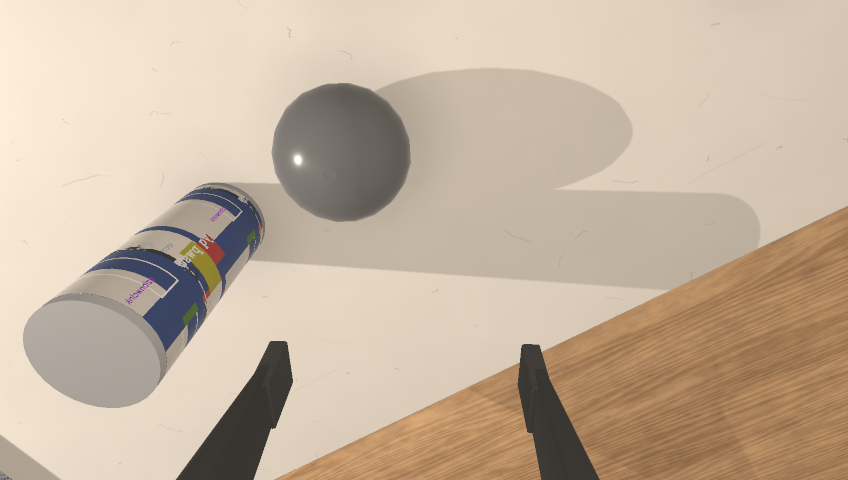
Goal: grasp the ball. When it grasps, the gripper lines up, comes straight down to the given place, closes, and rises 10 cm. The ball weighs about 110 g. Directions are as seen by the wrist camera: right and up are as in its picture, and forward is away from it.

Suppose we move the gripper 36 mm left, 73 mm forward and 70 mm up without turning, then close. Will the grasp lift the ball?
No.

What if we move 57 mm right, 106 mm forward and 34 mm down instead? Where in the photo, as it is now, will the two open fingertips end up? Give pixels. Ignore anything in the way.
[448, 377] and [588, 379]

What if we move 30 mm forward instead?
[311, 343] and [504, 345]

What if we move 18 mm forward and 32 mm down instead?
[303, 438] and [509, 442]

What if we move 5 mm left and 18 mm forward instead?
[291, 349] and [496, 352]
